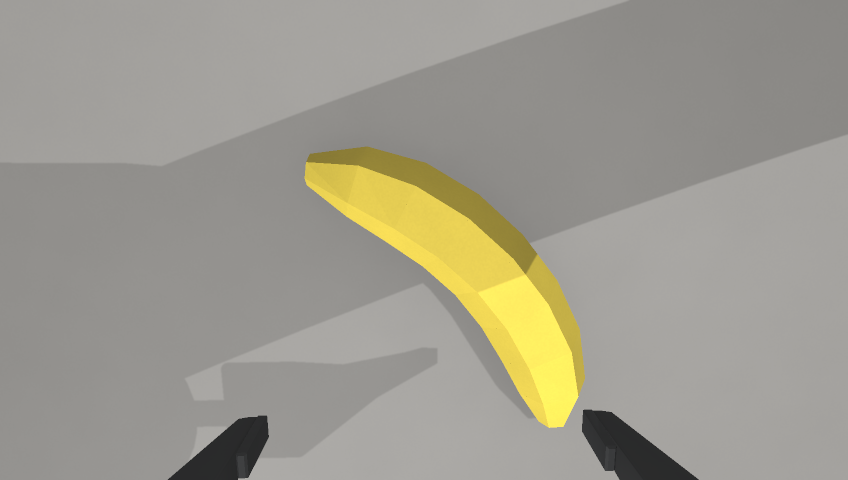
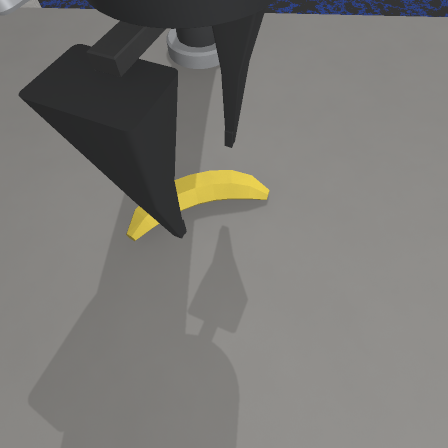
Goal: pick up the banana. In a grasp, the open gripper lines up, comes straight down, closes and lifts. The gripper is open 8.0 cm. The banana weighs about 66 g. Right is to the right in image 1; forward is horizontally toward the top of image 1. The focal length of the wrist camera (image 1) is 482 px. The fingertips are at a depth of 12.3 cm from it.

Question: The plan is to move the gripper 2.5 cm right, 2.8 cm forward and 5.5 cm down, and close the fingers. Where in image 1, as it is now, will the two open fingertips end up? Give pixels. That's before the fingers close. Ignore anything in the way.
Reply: (380, 266) and (603, 263)

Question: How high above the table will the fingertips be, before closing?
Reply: 1.0 cm

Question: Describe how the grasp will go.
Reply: It's held firmly, and lifts cleanly.

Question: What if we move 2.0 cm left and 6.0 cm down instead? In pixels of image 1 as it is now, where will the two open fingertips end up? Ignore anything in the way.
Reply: (262, 335) and (475, 332)

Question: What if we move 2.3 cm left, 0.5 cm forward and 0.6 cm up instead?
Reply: (163, 421) and (497, 415)

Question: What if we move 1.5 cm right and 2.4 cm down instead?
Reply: (342, 380) and (604, 375)

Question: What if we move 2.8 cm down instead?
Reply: (294, 375) and (550, 370)

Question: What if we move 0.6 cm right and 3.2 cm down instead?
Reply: (318, 368) and (567, 364)

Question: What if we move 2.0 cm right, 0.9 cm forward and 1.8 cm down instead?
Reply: (353, 362) and (630, 357)

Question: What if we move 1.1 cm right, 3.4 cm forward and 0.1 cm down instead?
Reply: (308, 296) and (635, 291)
